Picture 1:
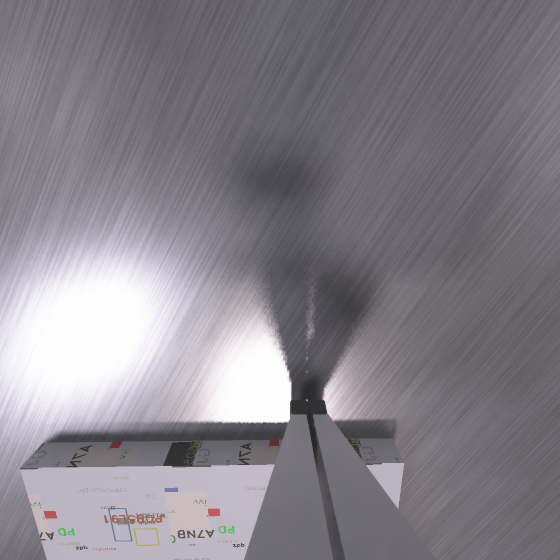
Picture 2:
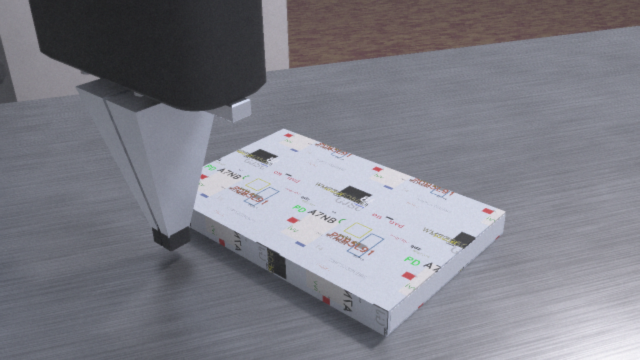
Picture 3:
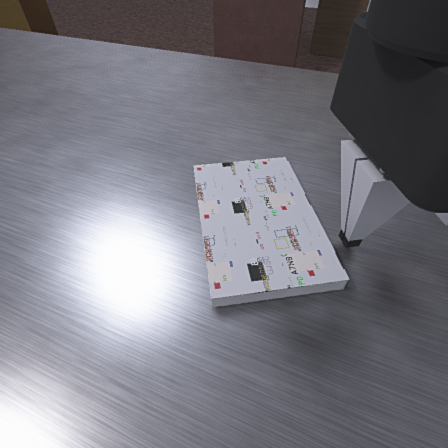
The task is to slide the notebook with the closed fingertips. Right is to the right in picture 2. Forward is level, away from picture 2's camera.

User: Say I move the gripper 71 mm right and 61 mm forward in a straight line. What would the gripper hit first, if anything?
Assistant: The notebook
